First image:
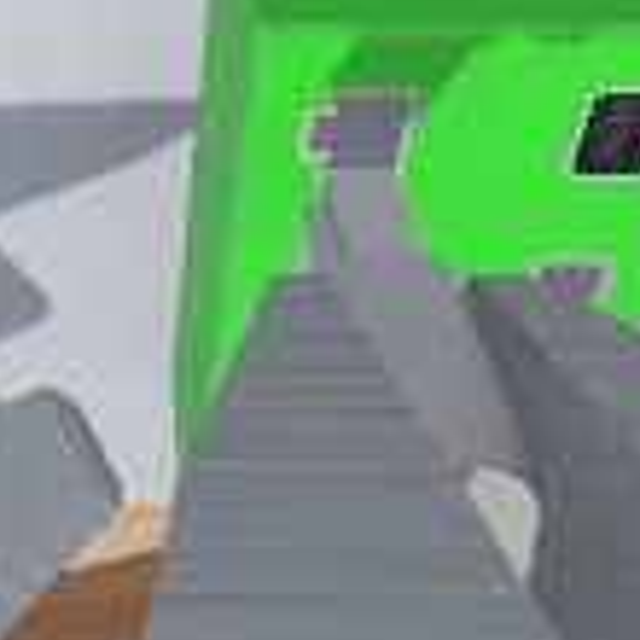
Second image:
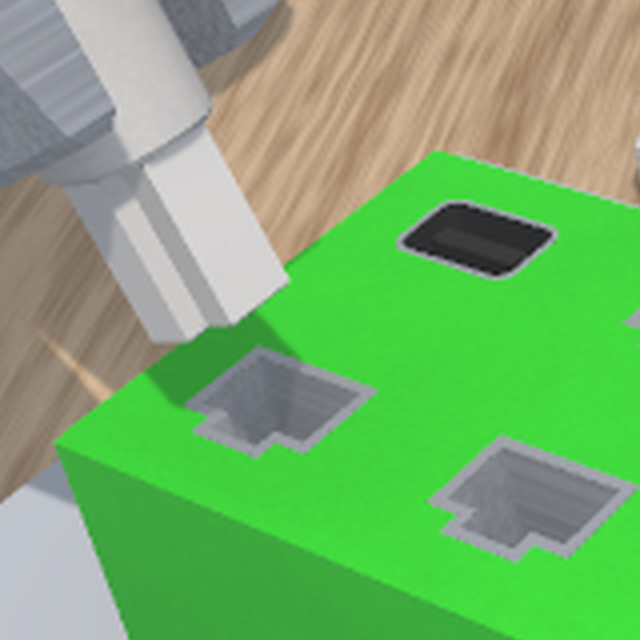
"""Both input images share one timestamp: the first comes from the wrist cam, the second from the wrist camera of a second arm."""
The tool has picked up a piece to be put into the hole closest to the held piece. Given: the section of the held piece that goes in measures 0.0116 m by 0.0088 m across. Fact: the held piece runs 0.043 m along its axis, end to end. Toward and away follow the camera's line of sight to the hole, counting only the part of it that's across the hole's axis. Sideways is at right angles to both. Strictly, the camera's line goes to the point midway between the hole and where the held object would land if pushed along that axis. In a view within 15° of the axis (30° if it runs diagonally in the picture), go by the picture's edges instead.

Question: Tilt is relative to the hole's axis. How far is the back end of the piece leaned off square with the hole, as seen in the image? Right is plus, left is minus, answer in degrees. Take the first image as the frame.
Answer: 5°

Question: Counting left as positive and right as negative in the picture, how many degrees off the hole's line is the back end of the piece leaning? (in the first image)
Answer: -5°

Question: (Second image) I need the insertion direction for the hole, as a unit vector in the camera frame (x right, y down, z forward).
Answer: [0.10, 0.81, 0.58]

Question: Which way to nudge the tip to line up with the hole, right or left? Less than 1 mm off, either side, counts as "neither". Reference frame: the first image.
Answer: right

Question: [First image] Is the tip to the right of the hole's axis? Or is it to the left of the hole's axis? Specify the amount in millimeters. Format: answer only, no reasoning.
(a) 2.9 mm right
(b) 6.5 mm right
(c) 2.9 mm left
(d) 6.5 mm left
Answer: c

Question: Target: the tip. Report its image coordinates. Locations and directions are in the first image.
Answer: (354, 224)

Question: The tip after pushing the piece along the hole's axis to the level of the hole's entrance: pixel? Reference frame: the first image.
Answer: (338, 133)

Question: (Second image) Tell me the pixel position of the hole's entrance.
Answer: (280, 398)

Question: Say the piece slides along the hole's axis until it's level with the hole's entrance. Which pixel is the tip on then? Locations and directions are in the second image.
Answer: (255, 418)

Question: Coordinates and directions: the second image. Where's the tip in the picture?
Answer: (220, 307)

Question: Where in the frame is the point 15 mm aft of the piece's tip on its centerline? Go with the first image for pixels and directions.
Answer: (384, 314)

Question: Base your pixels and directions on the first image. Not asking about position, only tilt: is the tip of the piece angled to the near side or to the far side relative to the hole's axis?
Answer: far side

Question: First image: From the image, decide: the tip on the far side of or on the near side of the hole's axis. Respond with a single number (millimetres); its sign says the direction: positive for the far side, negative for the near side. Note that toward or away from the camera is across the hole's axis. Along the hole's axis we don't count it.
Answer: -0.8

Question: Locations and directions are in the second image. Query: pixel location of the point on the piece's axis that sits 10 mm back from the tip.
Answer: (161, 201)

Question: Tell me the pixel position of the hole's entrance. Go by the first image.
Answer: (366, 134)

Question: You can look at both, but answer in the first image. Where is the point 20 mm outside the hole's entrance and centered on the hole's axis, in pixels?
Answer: (398, 295)

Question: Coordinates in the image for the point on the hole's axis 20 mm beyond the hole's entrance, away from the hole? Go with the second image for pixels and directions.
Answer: (222, 204)

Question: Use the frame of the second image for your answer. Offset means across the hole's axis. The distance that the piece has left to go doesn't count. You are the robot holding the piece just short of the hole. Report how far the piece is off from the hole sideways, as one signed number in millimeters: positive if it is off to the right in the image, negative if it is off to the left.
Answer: -2.5 mm

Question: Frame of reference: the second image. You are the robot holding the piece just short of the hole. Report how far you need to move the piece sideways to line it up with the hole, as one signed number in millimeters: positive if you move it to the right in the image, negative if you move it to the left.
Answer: +2.5 mm
